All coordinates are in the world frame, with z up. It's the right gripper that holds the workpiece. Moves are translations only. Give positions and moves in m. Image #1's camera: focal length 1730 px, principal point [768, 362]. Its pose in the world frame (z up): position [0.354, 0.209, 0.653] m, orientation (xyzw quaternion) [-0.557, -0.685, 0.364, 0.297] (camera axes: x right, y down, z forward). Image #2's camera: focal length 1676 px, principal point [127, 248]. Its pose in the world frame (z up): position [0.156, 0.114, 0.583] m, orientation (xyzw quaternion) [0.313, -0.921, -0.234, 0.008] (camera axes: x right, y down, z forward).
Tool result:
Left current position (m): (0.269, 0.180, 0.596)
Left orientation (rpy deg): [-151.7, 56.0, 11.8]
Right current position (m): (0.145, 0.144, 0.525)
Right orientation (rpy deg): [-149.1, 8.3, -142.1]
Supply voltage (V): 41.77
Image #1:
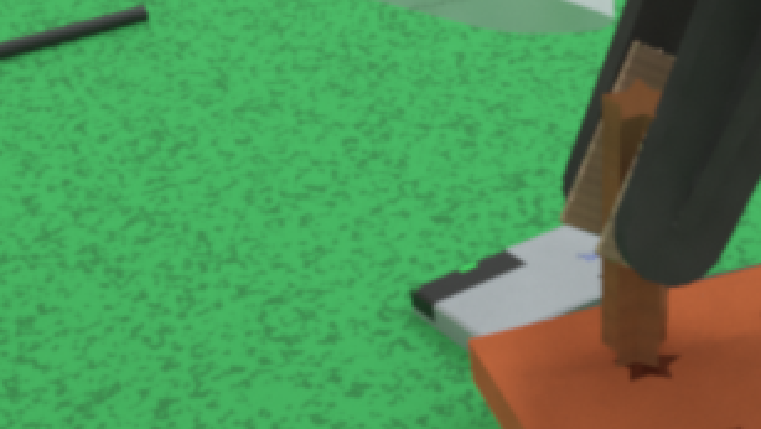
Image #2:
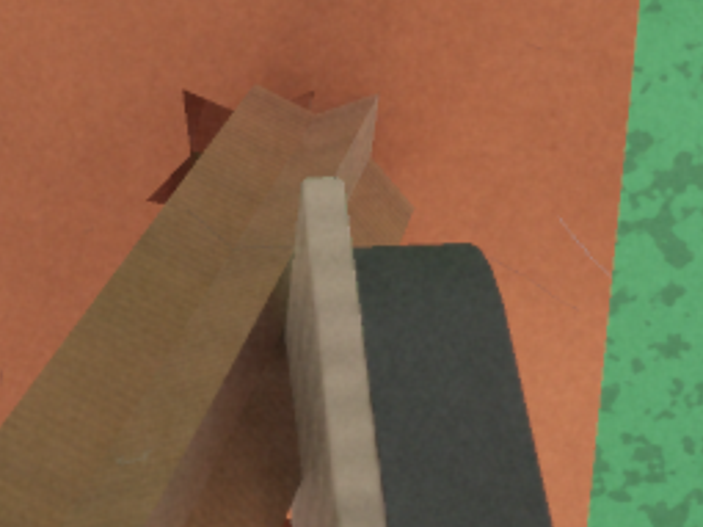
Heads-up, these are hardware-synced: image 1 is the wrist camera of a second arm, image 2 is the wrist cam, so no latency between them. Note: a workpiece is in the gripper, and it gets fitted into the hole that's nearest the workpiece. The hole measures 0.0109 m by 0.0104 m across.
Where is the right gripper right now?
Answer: (0.145, 0.144, 0.525)

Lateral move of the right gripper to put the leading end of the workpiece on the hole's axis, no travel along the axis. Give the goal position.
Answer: (0.147, 0.147, 0.525)

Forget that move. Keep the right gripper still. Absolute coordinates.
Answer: (0.145, 0.144, 0.525)
